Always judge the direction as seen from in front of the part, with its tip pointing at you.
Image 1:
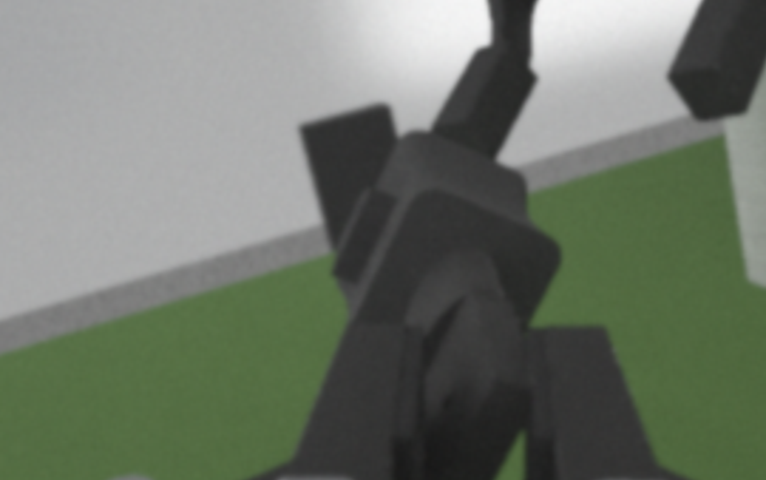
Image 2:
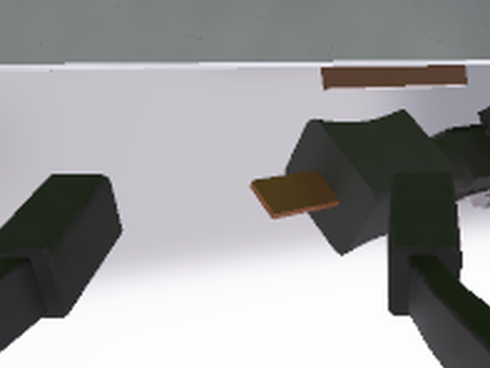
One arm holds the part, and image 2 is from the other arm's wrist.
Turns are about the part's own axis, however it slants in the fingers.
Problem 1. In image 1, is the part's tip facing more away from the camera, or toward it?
Away

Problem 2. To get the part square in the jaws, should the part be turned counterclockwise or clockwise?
Clockwise

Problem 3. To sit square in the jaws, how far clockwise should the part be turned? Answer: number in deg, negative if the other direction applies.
25.2
